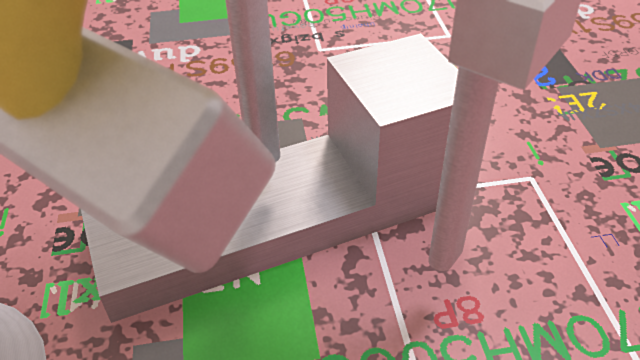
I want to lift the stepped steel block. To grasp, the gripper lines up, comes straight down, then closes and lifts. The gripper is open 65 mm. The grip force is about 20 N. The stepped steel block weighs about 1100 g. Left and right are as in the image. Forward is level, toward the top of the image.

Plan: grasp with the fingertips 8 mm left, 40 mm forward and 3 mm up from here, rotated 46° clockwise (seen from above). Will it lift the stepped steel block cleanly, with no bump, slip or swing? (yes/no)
no
